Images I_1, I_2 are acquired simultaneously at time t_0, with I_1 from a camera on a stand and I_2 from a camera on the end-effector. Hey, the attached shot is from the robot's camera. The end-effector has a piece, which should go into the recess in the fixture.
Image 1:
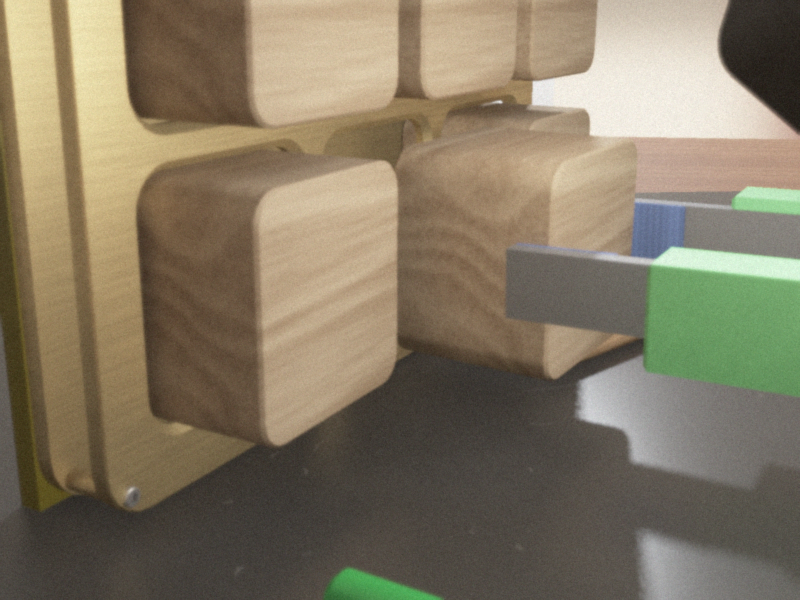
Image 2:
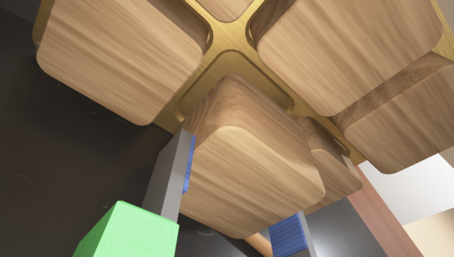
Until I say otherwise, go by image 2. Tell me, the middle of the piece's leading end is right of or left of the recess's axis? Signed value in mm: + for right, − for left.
1.4

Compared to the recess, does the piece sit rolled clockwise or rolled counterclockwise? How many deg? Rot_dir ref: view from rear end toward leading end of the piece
Counterclockwise, 1°

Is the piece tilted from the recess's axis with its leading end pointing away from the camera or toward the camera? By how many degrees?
Away, 2°

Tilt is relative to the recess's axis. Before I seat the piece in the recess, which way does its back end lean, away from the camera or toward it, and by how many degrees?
Toward the camera, by 2 degrees.

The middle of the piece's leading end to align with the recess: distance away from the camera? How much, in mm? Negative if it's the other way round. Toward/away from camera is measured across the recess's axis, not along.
-1.4

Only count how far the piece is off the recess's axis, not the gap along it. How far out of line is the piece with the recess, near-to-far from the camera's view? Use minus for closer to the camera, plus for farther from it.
+1.4 mm

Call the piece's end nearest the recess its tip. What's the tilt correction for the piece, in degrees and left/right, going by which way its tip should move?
2° left

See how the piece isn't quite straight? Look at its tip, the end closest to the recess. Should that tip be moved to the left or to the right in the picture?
Left

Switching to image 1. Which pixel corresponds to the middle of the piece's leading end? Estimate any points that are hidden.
x=446, y=233

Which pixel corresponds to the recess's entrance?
x=381, y=227

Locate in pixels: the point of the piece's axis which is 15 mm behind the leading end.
x=495, y=241

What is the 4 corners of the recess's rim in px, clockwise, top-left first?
x=324, y=138, x=429, y=116, x=427, y=298, x=327, y=349

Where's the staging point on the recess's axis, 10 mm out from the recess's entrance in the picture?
x=413, y=231

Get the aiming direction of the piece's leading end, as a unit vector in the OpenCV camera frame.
[-0.84, -0.16, 0.51]

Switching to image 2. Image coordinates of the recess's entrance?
x=233, y=109

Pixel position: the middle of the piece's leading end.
x=236, y=131

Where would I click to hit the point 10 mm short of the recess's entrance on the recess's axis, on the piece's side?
x=233, y=119

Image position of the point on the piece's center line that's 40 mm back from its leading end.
x=235, y=191

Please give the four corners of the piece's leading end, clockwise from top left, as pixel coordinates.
x=232, y=68, x=304, y=128, x=239, y=175, x=172, y=133

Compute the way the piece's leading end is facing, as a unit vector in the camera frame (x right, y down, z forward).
[0.05, -0.59, 0.80]

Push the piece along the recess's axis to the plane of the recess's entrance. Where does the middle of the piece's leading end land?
x=235, y=111

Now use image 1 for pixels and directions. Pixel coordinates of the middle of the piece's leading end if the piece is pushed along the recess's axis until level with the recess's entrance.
x=385, y=225
